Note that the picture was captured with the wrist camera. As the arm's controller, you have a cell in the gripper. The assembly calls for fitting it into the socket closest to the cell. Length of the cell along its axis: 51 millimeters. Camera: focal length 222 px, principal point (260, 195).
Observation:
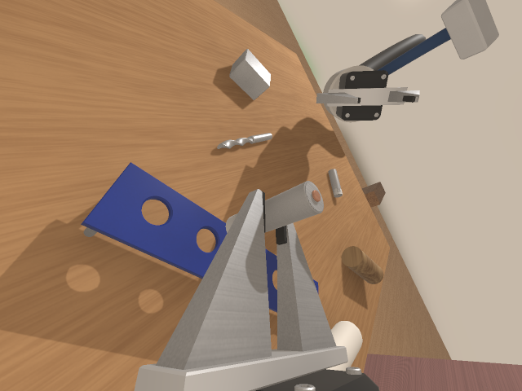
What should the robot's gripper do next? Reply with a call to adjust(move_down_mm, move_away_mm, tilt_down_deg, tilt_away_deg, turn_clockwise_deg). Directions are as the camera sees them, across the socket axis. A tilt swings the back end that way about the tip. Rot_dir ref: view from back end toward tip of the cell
adjust(-0.2, -0.3, 0, 0, 0)

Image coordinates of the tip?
(235, 228)

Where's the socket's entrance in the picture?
(208, 239)

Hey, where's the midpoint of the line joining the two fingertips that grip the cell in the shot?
(269, 199)

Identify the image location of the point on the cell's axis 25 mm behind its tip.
(269, 214)

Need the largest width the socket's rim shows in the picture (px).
25

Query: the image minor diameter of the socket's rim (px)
21

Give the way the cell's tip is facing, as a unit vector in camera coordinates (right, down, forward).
[-0.72, 0.35, 0.60]

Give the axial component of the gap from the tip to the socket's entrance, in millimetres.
25.4

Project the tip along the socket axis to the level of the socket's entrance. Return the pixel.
(208, 239)
